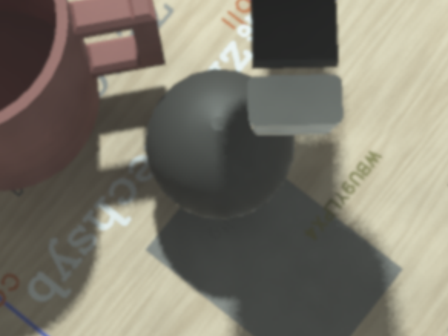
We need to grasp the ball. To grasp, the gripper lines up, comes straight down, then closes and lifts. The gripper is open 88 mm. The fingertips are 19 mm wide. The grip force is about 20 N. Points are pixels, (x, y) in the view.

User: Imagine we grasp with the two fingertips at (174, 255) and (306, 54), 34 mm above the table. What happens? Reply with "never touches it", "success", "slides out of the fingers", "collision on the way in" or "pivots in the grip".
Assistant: success
